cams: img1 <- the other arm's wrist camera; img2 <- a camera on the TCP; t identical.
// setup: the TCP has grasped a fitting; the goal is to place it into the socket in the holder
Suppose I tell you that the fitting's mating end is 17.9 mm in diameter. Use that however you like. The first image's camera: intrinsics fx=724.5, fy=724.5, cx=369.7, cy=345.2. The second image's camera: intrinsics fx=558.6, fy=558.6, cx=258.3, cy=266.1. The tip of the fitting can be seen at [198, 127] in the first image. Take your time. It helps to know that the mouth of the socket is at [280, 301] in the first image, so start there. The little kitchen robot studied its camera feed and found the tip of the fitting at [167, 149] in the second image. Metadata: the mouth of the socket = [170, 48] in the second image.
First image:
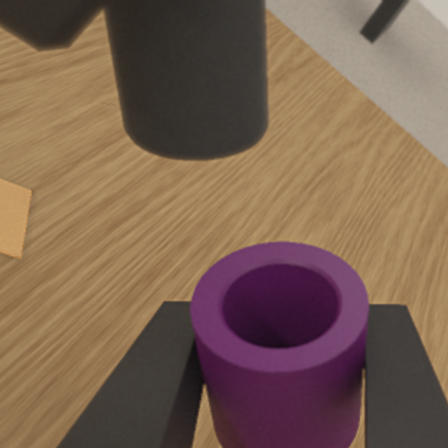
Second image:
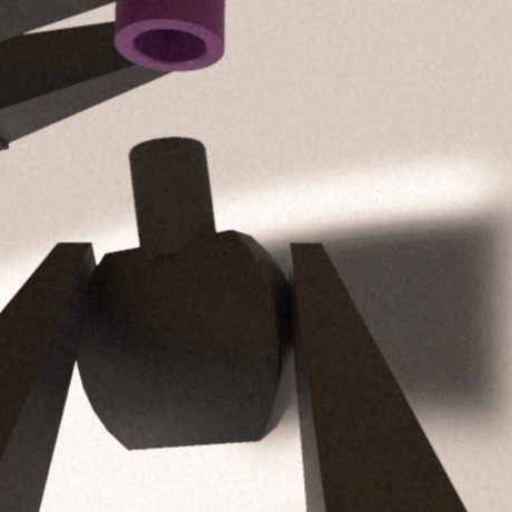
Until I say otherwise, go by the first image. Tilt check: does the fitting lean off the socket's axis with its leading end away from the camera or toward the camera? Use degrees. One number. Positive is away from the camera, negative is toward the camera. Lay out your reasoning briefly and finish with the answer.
If it were straight, the fitting would be seen about 56° from end-on
It's seen about 64° from end-on
Its rear end leans 64 - 56 = 8° away from the camera, so its leading end points toward the camera
Answer: -8

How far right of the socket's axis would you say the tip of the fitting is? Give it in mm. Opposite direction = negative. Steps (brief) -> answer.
Leading end at [198, 127], socket at [280, 301]
Gap along the axis ≈ 29.4 mm
Pushed straight in, it lands at [222, 288]
Its miss has a component of 56.8 px left
Scale that way ≈ 6.43 px/mm
Offset = 56.8 / 6.43 = 8.8 mm
Answer: -8.8

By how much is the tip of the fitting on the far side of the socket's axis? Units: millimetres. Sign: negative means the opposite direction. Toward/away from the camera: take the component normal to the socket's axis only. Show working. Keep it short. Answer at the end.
The first image: leading end at [198, 127], socket at [280, 301]
The second image: leading end at [167, 149], socket at [170, 48]
Let g be the gap along the axis, d the offset away from the first image's camera, and s the offset to the right in the first image
s ≈ -8.8 mm
In the first image it looks 22.6 mm out along the axis: 0.68 g + 0.73 d + 0.04 s = 22.6
In the second image it looks 22.1 mm out along the axis: 0.9 g - 0.2 d + 0.39 s = 22.1
Solving: g = 29.3 mm, d = 4.2 mm
Answer: +4.2

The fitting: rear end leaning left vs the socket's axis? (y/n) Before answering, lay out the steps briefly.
Leading end at [198, 127]
10 mm back along its center line: [190, 48]
If it were straight, that would be at [186, 53]
The difference has a component of 3.5 px right
At about 8.74 px/mm, that's 3.5 / 8.74 = 0.4 mm
Its rear end leans asin(0.4 / 10) = 2° that way, so its leading end points left
Answer: no
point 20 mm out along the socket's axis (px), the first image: [274, 201]
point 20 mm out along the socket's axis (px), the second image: [169, 124]
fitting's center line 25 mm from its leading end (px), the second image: [180, 254]
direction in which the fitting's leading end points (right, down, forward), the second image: [-0.14, -0.99, 0.09]
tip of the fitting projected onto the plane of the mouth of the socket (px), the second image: [168, 28]
